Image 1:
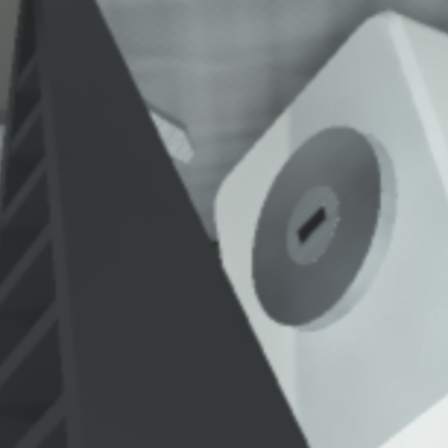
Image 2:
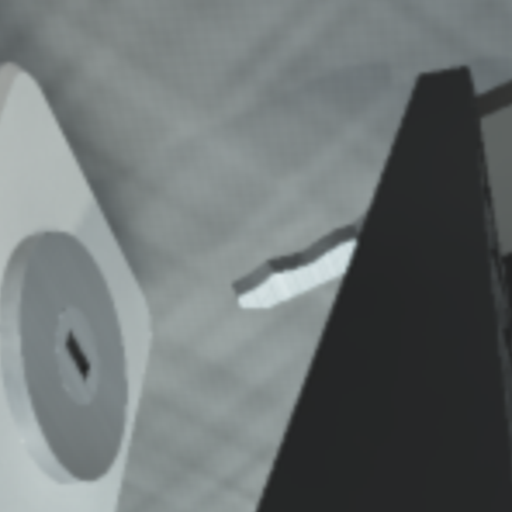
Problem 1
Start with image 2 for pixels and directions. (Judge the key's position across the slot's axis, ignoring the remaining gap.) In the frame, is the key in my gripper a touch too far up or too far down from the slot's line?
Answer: up
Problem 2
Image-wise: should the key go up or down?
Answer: Down
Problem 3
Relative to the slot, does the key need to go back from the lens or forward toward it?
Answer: Forward toward the lens, 4.5 mm.
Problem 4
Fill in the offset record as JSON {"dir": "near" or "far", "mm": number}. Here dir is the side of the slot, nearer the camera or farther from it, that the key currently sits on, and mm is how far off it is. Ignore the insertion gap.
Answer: {"dir": "far", "mm": 4.5}
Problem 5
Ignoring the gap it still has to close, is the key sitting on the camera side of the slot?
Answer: No
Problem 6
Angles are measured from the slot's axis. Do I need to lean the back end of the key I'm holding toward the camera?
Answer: Yes.
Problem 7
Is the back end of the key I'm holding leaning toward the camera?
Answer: No.
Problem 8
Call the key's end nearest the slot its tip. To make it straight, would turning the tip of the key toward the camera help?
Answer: No
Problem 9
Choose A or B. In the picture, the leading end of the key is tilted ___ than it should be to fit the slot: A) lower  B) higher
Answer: A
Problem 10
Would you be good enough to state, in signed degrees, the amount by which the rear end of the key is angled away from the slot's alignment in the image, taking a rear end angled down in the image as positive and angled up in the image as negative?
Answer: -16°
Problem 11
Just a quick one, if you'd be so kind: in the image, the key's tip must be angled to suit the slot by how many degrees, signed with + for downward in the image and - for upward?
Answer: -16°
